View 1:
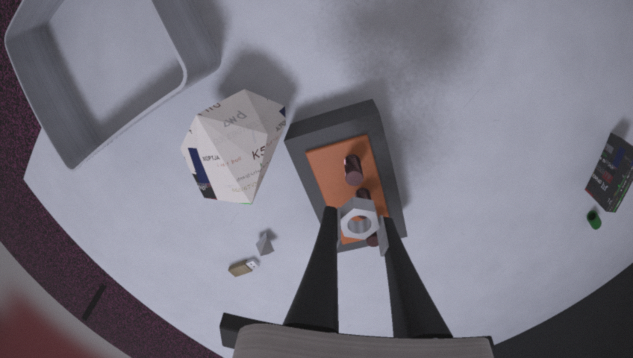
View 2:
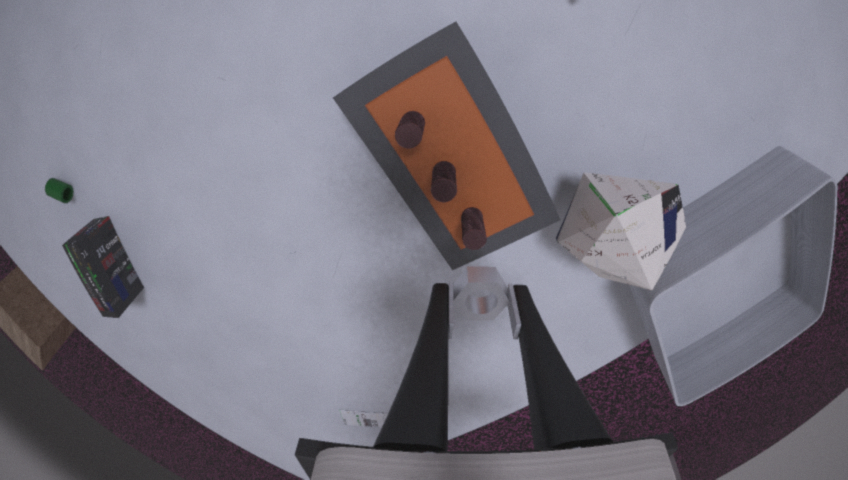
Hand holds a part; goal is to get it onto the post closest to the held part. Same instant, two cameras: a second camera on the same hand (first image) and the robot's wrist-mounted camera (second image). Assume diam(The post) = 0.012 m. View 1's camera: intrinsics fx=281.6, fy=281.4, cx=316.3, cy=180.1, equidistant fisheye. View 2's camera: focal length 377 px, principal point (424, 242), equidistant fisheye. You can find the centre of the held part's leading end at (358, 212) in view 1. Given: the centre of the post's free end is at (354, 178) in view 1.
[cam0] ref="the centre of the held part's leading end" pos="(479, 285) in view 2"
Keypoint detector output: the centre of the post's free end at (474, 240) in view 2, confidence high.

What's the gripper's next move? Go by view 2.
It's lined up and straight, so guide it straight on.
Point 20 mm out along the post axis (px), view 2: (477, 264)
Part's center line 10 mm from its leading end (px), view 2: (481, 301)
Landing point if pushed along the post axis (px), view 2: (474, 240)
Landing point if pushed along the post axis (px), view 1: (354, 178)
